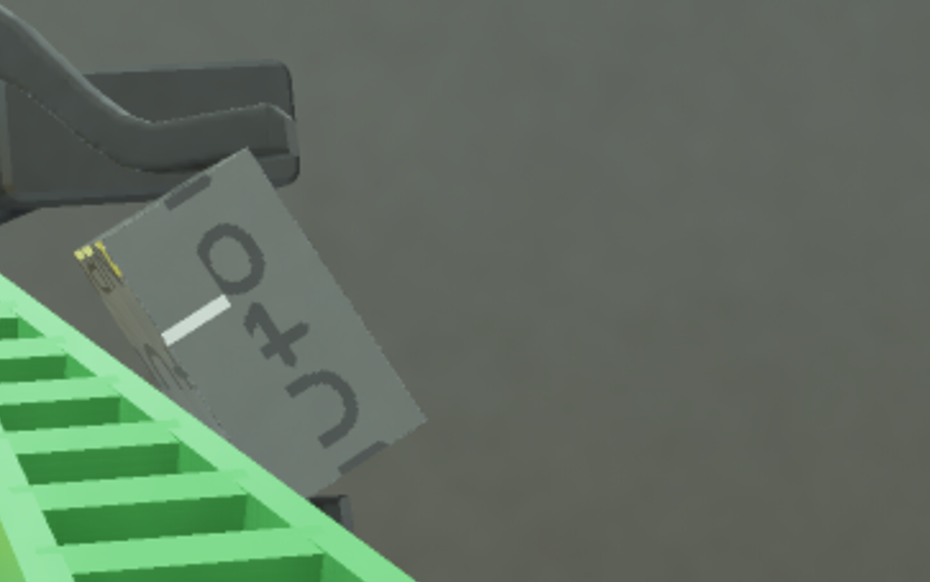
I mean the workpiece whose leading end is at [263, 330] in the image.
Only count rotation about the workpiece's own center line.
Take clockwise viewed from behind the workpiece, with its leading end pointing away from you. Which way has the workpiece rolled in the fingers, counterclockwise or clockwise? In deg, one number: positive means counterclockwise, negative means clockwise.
-26

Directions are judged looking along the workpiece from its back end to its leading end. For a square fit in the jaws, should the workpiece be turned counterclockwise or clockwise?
Counterclockwise

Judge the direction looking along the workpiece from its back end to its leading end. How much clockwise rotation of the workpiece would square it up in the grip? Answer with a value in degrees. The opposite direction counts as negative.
-26
